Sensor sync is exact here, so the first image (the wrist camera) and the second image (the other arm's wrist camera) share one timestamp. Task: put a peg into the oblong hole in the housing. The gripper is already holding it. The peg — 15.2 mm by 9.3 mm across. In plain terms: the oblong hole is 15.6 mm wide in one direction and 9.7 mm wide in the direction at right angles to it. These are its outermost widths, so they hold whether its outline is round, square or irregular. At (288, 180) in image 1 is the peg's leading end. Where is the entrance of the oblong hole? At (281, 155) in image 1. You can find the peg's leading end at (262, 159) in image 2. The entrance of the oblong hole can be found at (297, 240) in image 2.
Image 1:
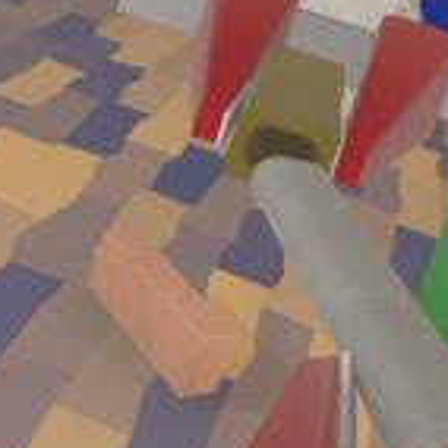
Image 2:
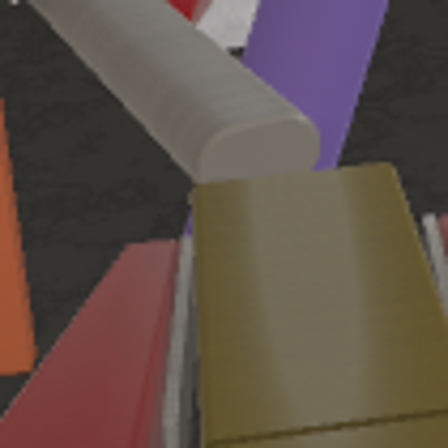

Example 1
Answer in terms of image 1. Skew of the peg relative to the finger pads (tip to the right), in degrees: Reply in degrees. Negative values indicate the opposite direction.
-16

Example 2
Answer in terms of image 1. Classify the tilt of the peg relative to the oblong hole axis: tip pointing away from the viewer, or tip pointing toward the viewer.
Toward

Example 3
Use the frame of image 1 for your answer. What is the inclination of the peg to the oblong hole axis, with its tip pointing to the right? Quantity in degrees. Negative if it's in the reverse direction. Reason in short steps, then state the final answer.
Tip at (288, 180)
50 mm back along its center line: (370, 314)
If it were straight, that would be at (267, 290)
The difference has a component of 107.3 px to the right
At about 6.83 px/mm, that's 107.3 / 6.83 = 15.7 mm
Its rear end leans asin(15.7 / 50) = 18° that way, so its tip points to the left
=> -18

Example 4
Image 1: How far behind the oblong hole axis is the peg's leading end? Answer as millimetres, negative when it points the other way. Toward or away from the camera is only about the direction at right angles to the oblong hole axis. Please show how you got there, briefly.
Image 1: tip at (288, 180), oblong hole at (281, 155)
Image 2: tip at (262, 159), oblong hole at (297, 240)
Let g be the gap along the axis, d the offset away from image 1's camera, and s the offset to the right in image 1
s ≈ 2.5 mm
In image 1 it looks 4.3 mm out along the axis: 0.3 g + 0.95 d - 0.02 s = 4.3
In image 2 it looks 9.5 mm out along the axis: 0.45 g - 0.87 d + 0.19 s = 9.5
Solving: g = 17.9 mm, d = -1.1 mm
=> -1.1

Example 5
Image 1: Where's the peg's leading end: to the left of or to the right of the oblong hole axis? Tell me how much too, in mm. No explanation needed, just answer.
2.5 mm right

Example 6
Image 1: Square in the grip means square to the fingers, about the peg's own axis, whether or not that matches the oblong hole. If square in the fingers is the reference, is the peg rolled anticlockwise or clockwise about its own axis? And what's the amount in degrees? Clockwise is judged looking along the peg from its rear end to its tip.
27 degrees clockwise

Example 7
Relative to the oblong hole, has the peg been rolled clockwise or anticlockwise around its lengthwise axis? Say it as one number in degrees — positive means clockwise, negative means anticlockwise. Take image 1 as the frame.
0

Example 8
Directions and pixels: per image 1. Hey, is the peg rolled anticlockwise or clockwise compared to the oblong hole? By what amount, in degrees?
0 degrees
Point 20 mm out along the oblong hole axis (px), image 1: (273, 187)
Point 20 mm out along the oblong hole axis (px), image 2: (282, 159)
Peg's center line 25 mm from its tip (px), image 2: (189, 90)
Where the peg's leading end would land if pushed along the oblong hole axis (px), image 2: (273, 231)
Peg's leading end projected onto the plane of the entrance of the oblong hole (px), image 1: (294, 153)

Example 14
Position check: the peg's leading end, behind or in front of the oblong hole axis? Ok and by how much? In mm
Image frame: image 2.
1.5 mm in front
